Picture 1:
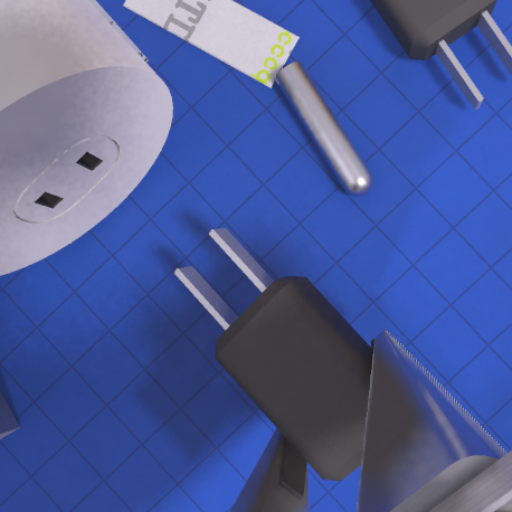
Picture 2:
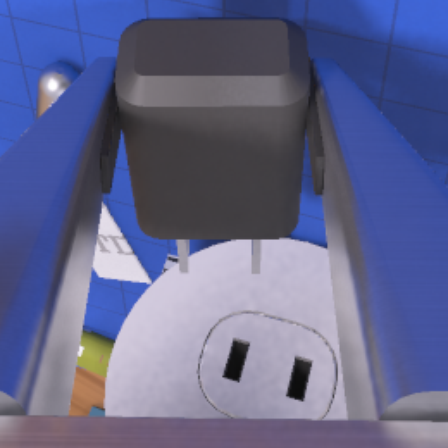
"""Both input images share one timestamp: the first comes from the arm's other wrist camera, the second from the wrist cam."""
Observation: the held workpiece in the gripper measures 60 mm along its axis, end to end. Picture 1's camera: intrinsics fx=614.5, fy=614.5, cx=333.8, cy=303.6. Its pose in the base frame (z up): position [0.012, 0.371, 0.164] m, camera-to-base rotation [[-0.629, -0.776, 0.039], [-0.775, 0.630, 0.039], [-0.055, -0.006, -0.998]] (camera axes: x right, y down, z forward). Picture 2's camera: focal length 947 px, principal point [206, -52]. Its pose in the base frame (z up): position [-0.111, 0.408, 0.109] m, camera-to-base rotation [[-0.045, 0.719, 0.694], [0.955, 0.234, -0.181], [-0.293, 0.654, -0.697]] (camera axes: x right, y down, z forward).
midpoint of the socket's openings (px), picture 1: [69, 181]
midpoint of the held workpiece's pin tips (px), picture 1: [199, 249]
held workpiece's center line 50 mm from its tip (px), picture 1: [347, 413]
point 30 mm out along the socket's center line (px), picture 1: [158, 278]
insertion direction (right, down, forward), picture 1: [-0.68, -0.73, 0.04]
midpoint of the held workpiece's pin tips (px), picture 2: [220, 257]
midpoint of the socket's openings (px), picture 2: [267, 368]
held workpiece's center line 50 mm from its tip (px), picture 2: [213, 90]
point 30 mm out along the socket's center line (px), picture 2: [272, 294]
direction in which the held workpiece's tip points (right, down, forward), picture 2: [0.03, 0.71, 0.71]
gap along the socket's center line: 30 mm
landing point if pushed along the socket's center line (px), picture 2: [221, 335]
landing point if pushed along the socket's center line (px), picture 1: [110, 152]
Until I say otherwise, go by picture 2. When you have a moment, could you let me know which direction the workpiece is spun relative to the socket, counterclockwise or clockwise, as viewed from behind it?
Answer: Counterclockwise
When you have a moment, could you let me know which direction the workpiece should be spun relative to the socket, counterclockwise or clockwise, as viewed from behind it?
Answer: Clockwise
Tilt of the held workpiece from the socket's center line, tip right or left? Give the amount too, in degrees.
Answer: right, 0.5°
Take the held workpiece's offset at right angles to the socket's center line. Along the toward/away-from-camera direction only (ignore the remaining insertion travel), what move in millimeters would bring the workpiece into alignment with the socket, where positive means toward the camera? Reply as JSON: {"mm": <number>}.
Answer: {"mm": 6}
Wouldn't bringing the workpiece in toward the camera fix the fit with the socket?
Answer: Yes
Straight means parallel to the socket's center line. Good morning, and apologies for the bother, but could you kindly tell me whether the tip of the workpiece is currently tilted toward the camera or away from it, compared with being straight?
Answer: Away
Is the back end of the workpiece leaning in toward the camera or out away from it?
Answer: toward
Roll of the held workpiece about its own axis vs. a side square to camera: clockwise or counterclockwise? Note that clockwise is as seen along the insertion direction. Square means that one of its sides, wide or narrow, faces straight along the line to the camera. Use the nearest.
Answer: clockwise
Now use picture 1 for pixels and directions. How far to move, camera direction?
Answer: 2 mm toward the camera.
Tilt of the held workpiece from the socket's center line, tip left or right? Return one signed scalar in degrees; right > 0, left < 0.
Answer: +0.4
